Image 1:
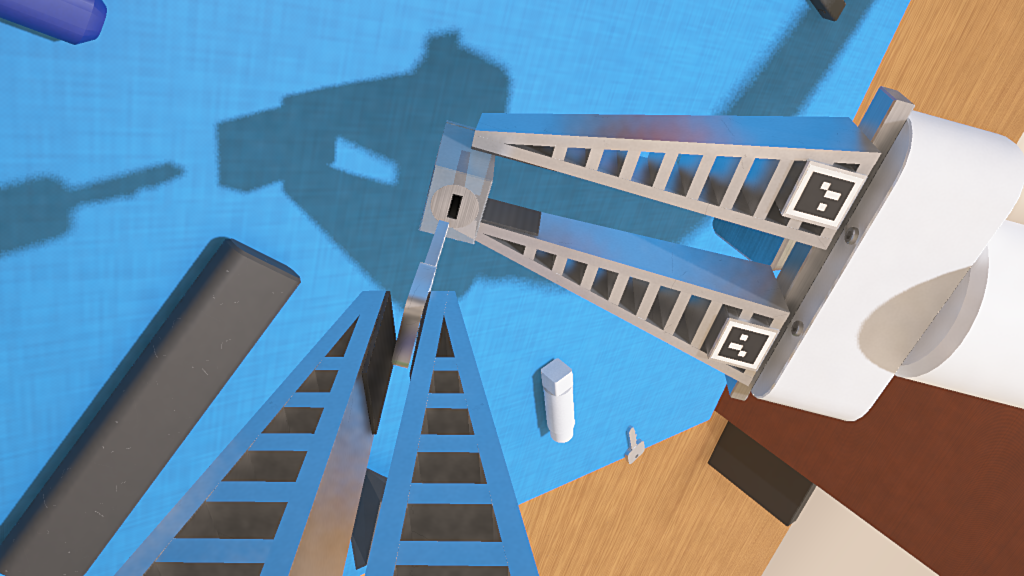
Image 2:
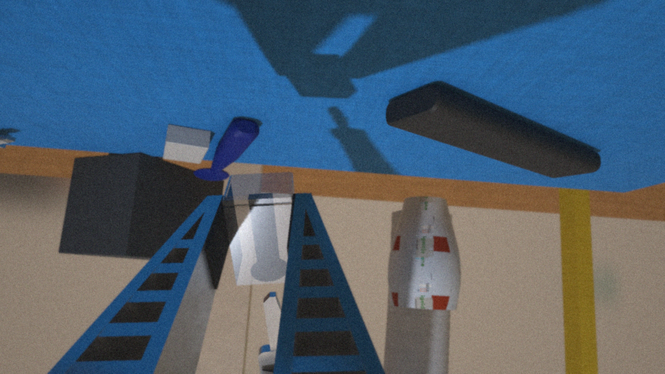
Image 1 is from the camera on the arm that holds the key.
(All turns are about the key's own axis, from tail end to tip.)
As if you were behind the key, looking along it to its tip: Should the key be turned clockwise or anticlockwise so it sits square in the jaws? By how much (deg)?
16.3° anticlockwise
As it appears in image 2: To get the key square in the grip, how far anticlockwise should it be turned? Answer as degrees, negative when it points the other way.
-16.3
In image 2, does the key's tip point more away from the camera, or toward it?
Toward
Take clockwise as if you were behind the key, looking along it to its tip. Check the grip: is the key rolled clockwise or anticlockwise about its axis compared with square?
Clockwise
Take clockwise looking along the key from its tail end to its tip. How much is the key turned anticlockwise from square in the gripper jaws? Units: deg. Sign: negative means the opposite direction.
-16.3
